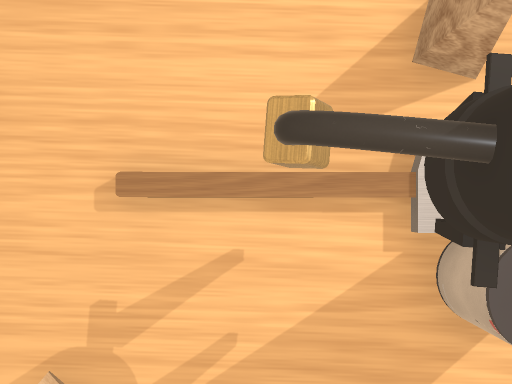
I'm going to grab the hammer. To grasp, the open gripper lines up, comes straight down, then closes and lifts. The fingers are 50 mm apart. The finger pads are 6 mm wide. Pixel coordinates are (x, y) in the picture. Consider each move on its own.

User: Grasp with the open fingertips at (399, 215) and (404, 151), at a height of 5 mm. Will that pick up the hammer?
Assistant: Yes

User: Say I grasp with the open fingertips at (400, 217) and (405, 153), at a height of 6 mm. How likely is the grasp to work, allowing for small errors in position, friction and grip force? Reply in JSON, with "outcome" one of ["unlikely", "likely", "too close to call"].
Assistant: {"outcome": "likely"}

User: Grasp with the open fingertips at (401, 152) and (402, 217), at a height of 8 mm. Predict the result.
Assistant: It's held firmly, and lifts cleanly.

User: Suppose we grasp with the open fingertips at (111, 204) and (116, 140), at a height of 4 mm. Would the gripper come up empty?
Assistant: Yes.

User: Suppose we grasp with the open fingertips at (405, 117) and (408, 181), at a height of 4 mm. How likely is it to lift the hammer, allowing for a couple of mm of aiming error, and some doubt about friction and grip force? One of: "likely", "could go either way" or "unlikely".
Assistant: unlikely

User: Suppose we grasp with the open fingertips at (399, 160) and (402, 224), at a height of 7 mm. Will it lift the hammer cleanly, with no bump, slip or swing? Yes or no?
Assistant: Yes

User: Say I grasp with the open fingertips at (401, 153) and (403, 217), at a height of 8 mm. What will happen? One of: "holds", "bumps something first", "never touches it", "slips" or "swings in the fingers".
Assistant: holds
